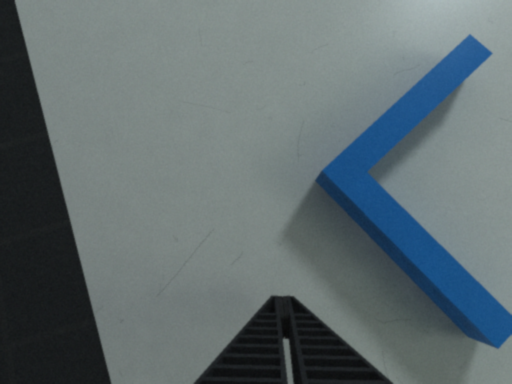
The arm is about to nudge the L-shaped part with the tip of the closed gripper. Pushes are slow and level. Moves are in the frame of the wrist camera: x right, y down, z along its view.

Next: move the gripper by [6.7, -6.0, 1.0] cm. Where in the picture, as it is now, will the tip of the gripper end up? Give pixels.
[411, 180]

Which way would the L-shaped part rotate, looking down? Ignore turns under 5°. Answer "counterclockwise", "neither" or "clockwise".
neither
